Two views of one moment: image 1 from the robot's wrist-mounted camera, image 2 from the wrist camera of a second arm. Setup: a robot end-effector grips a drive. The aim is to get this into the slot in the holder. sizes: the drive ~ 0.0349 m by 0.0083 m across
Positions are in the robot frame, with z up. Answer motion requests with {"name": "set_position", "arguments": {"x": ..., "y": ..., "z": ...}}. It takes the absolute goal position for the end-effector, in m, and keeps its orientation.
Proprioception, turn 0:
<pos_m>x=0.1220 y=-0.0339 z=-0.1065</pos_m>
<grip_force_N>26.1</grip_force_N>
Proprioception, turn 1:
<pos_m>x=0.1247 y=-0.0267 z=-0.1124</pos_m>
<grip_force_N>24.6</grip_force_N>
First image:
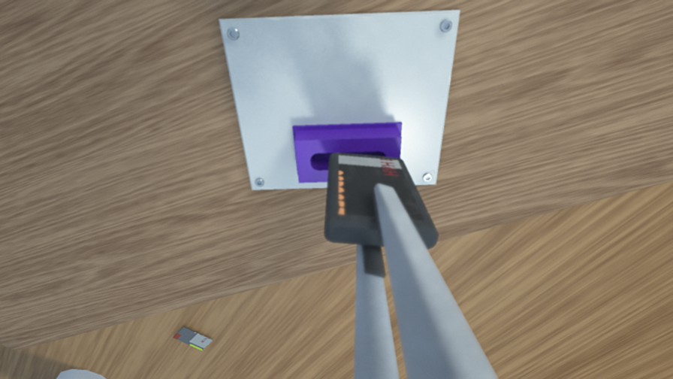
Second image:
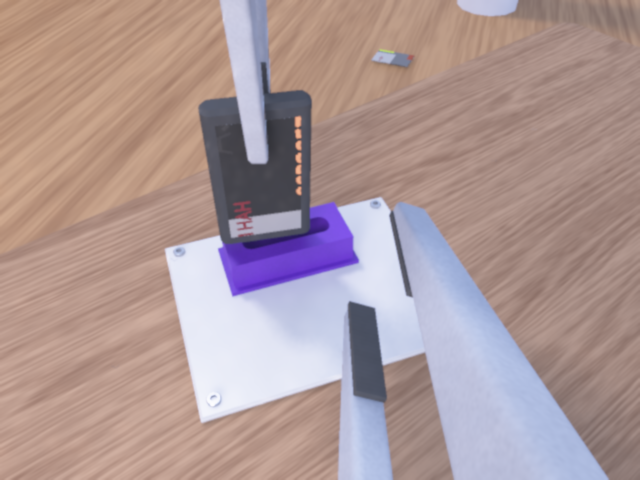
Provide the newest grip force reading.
24.6 N

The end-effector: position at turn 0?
x=0.1220 y=-0.0339 z=-0.1065
